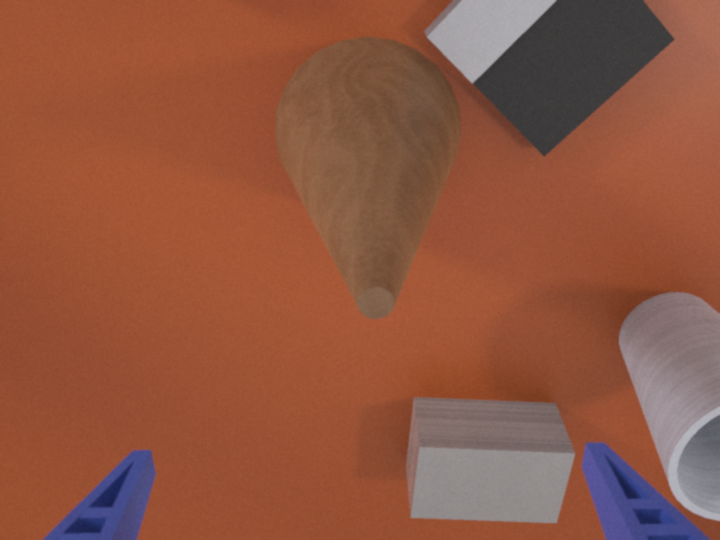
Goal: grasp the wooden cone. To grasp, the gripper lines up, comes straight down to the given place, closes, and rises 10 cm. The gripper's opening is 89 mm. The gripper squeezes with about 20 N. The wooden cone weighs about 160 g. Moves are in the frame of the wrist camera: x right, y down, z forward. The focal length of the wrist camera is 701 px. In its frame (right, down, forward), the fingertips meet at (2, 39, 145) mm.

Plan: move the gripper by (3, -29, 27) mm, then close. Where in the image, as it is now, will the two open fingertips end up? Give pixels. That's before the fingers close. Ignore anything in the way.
(199, 312) and (561, 306)

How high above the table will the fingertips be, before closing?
147 mm

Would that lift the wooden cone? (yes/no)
no

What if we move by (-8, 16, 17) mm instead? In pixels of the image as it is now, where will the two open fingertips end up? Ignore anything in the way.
(141, 509) and (526, 503)

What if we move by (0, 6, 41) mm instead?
(199, 442) and (534, 437)

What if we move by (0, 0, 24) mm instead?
(180, 434) and (549, 428)

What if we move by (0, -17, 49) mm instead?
(205, 353) and (527, 347)

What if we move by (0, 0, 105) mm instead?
(240, 381) and (489, 376)
